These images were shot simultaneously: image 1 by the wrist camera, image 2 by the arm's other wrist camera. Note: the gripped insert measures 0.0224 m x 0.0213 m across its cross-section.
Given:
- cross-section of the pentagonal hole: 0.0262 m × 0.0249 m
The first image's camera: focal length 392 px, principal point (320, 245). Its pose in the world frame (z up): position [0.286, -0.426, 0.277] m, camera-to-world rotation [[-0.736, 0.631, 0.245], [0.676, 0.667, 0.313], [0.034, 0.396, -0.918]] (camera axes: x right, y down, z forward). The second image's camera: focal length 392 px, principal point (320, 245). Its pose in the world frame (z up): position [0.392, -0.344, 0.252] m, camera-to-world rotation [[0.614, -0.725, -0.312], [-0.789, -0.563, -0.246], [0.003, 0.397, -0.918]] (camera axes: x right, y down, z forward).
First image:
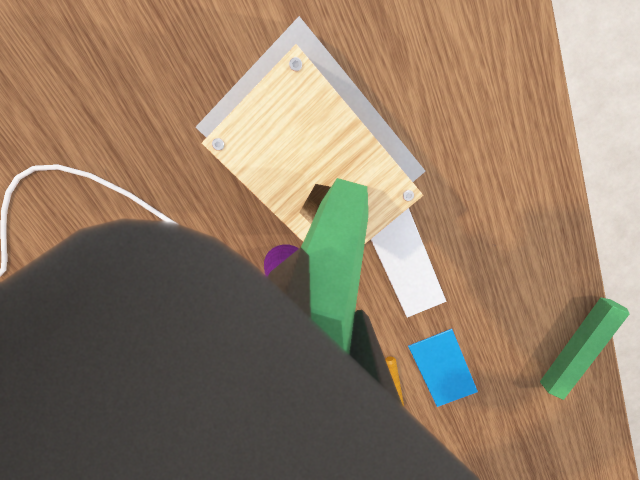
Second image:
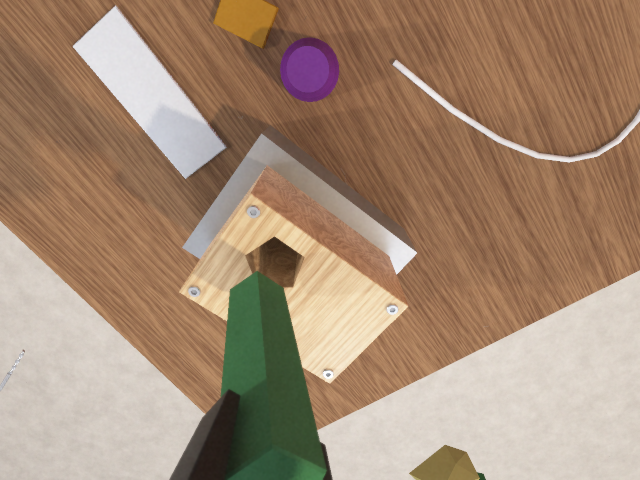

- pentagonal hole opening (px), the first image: (327, 208)
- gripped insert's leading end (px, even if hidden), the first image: (346, 201)
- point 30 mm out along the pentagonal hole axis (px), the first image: (331, 231)
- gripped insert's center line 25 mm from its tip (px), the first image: (340, 223)
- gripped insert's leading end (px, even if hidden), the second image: (257, 296)
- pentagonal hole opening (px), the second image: (275, 265)
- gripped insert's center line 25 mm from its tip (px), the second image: (259, 324)
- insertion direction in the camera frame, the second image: [0.00, -0.40, 0.92]
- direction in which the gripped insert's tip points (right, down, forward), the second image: [-0.18, -0.30, 0.94]
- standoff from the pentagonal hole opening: 12.0 mm
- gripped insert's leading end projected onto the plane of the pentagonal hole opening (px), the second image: (260, 282)
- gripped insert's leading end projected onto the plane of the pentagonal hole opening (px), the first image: (344, 193)

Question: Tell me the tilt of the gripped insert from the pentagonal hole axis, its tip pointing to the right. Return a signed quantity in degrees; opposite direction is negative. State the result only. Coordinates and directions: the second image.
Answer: -8

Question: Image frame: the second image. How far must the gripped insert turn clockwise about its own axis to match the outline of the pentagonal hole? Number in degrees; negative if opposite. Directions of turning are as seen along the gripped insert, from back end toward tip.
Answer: -2

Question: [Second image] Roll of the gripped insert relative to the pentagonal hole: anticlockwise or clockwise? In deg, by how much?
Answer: clockwise, 2°

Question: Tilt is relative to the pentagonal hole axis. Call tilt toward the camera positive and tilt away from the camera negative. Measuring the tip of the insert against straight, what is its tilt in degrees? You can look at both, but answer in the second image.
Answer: -9°

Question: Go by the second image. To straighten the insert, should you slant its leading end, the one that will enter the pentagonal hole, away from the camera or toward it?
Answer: toward

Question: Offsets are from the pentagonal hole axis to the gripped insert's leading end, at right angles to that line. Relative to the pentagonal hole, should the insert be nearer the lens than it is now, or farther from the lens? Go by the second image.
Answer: Nearer

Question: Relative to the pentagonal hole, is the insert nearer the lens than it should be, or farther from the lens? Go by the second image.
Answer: Farther

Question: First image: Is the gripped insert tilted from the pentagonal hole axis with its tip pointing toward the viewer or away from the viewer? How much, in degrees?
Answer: toward, 1°
